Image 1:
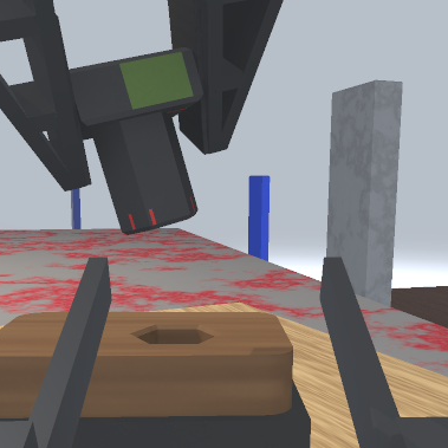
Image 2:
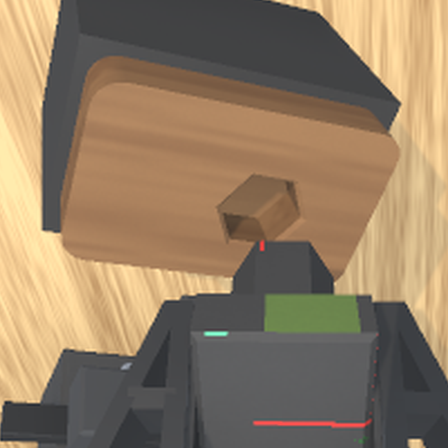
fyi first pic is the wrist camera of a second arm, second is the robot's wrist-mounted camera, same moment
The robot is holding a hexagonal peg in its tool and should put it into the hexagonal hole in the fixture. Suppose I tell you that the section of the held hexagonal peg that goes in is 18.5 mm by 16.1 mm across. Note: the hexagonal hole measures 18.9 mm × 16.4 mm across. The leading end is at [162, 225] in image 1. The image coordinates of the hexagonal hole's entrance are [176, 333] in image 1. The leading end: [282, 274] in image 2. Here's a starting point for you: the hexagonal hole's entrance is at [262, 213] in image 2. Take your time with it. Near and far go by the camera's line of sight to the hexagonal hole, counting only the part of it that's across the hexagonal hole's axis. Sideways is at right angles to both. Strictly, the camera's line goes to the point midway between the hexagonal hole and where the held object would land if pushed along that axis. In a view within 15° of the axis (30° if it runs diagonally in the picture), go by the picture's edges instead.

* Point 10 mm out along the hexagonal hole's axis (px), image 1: [175, 290]
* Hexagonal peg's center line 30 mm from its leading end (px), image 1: [122, 91]
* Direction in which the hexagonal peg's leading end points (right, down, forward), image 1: [0.26, 0.95, 0.18]
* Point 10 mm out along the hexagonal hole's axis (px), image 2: [273, 240]
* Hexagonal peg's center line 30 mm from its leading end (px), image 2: [282, 386]
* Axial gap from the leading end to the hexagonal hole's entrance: 25 mm
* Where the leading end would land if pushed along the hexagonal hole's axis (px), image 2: [252, 202]
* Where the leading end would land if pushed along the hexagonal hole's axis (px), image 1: [163, 331]

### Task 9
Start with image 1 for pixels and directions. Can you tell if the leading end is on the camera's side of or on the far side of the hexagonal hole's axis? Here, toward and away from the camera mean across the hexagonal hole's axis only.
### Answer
Far side

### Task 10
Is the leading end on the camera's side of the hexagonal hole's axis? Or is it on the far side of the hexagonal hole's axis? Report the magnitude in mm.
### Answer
Far side, 2 mm

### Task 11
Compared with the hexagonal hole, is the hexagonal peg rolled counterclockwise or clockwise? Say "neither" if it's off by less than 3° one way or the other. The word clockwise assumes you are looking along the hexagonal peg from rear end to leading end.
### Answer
Counterclockwise

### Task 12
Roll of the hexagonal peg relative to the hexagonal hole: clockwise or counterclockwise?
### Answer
Counterclockwise

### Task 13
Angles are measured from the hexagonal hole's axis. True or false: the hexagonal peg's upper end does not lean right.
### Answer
true

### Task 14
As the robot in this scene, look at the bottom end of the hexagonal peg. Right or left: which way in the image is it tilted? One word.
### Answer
right

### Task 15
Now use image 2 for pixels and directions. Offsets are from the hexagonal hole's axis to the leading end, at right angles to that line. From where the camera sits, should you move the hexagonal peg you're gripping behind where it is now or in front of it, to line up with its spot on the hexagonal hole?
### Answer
Behind

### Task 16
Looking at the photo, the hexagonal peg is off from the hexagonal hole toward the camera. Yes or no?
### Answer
Yes
